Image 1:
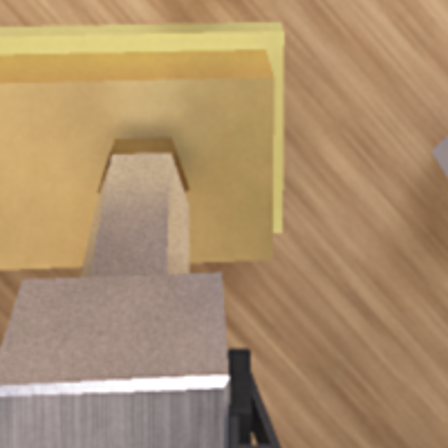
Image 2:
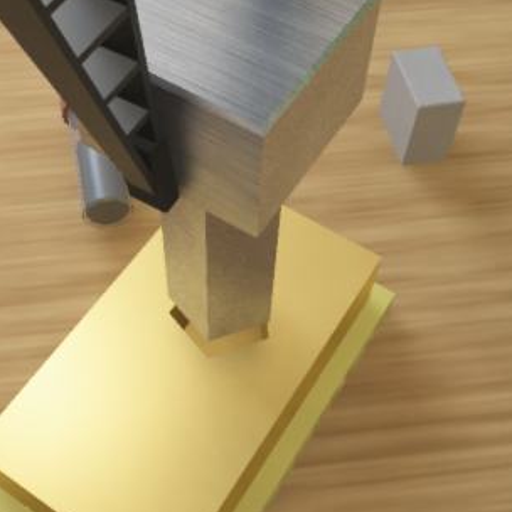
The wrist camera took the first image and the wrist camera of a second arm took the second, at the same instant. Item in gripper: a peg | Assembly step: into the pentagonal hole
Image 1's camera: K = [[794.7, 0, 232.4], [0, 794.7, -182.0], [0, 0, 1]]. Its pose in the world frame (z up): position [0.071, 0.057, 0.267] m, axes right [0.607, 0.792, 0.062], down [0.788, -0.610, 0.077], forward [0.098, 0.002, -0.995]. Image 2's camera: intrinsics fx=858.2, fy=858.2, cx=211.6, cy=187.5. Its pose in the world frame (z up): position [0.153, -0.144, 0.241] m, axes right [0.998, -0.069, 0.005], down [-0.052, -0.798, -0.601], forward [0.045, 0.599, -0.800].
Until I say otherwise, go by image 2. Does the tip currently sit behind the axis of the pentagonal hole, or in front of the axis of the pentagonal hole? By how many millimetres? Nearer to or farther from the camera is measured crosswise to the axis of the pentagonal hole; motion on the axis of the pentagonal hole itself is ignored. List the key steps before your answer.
Image 2: tip at [222, 294], pentagonal hole at [222, 311]
Image 1: tip at [142, 192], pentagonal hole at [143, 176]
Let g be the gap along the axis, d the offset away from image 2's camera, and s the offset to the right in image 2
s ≈ 0.0 mm
In image 2 it looks 4.4 mm out along the axis: 0.48 g + 0.88 d = 4.4
In image 1 it looks 4.3 mm out along the axis: 0.48 g - 0.53 d + 0.7 s = 4.3
Solving: g = 9.0 mm, d = 0.1 mm
Final answer: behind, 0.1 mm
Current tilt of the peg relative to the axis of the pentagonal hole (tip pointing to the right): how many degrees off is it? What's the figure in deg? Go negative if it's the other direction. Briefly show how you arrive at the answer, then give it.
Tip at [222, 294]
50 mm back along its center line: [223, 178]
If it were straight, that would be at [226, 179]
The difference has a component of 2.6 px to the left
At about 4.59 px/mm, that's 2.6 / 4.59 = 0.6 mm
Its tail end leans asin(0.6 / 50) = 1° that way, so its tip points to the right
Final answer: 1
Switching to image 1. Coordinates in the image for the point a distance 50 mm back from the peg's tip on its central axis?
[129, 308]
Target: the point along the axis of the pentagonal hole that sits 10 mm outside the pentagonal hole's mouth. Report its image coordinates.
[141, 194]
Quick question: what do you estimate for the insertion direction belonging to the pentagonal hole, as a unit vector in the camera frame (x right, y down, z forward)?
[-0.06, -0.08, 1.00]
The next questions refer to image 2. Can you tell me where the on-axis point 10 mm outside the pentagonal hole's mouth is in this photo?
[223, 292]
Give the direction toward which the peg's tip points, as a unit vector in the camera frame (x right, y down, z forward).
[0.01, 0.60, 0.80]
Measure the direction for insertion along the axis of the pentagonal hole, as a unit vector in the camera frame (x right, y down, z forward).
[-0.01, 0.60, 0.80]
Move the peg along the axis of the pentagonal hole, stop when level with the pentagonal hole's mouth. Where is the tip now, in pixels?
[222, 310]
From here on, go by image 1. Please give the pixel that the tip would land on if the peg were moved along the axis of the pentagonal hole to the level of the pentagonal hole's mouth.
[143, 176]
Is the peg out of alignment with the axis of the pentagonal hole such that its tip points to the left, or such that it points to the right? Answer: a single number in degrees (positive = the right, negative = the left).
0
